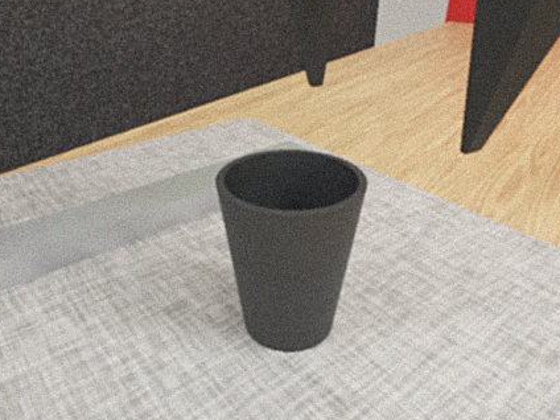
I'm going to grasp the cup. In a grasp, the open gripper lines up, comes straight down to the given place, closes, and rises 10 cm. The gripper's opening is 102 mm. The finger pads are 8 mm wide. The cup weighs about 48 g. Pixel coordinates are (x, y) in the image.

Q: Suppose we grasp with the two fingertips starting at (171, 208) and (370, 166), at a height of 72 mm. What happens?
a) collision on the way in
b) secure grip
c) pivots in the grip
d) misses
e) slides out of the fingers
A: b
